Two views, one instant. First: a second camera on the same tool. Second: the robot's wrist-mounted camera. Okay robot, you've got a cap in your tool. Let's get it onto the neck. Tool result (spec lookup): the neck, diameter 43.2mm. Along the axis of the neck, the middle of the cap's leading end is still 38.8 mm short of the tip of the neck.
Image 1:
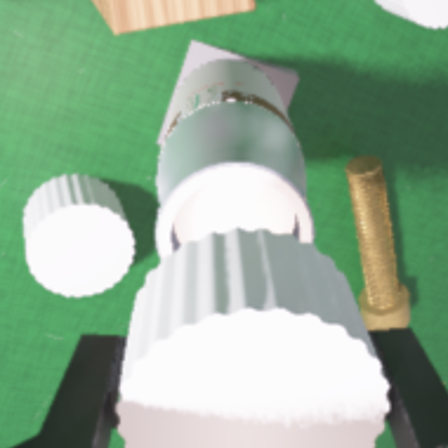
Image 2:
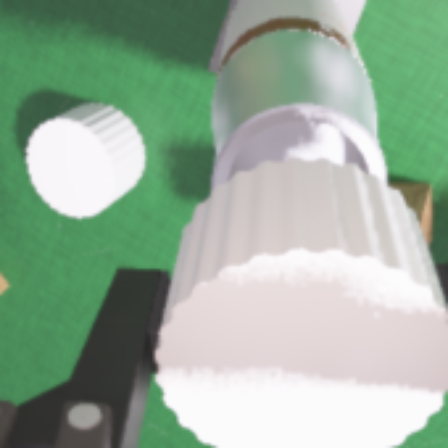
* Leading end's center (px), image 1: (244, 327)
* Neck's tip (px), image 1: (235, 239)
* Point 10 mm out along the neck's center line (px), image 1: (236, 256)
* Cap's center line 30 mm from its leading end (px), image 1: (253, 418)
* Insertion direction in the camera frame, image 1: [0.01, -0.31, 0.95]
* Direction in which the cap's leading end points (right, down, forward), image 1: [-0.01, -0.31, 0.95]
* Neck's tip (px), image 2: (300, 187)
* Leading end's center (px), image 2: (302, 267)
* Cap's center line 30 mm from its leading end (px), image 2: (306, 369)
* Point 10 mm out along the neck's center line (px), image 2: (301, 207)
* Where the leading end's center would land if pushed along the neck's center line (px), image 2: (296, 177)
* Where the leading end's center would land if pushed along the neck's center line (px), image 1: (239, 247)
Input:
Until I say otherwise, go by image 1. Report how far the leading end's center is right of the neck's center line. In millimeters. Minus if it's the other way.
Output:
1
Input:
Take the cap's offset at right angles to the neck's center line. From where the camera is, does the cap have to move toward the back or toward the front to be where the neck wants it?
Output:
front
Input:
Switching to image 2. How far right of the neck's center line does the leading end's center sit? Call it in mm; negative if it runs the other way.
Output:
-1
